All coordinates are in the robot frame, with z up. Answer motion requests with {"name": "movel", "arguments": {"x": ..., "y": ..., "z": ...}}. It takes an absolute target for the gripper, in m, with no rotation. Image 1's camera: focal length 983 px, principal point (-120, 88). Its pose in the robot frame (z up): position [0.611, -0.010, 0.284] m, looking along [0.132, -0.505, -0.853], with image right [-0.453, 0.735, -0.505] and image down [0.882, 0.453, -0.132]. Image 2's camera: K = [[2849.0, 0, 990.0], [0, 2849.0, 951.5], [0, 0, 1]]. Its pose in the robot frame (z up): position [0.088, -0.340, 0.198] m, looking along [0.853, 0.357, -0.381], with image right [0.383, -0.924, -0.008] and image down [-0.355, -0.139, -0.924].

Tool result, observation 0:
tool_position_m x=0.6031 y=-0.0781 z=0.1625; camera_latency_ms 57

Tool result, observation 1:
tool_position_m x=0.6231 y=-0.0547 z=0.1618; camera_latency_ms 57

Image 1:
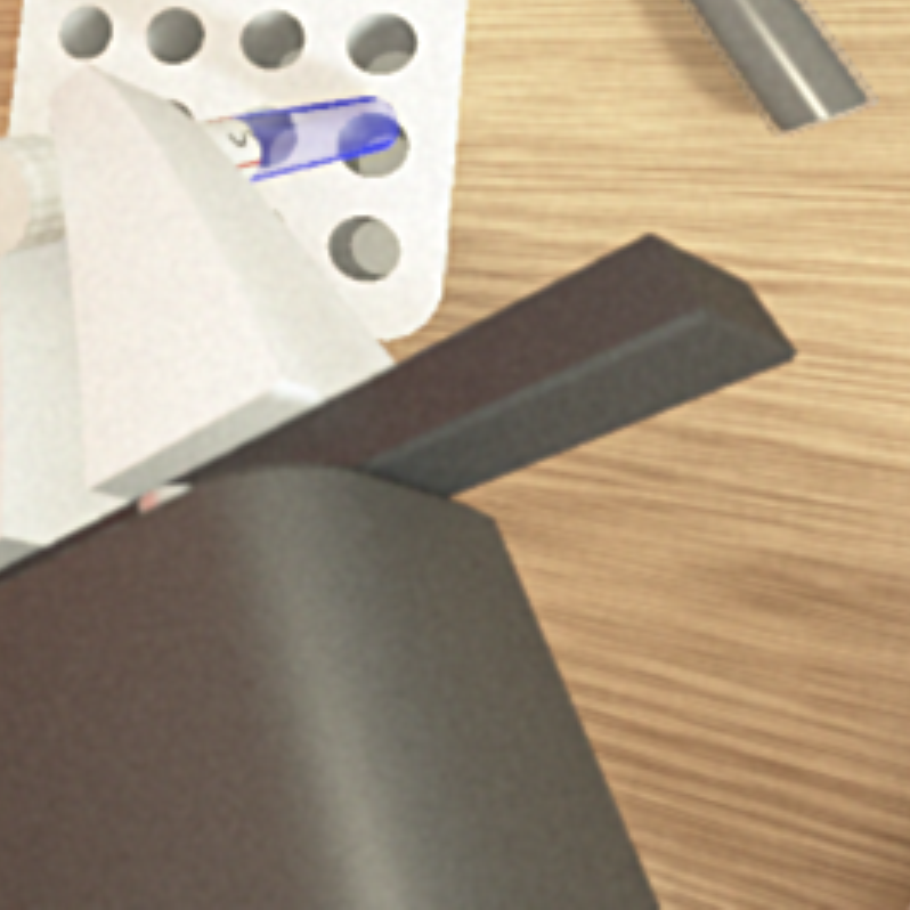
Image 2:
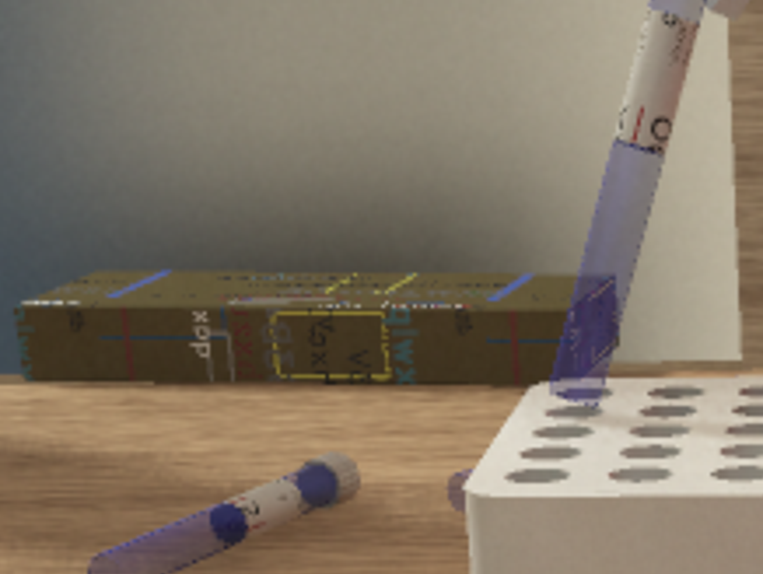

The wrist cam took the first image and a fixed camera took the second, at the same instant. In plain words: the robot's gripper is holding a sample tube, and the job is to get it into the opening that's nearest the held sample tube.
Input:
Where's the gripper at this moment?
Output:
x=0.6231 y=-0.0547 z=0.1618
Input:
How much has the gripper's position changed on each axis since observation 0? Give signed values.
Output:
x=0.0200 y=0.0234 z=-0.0007
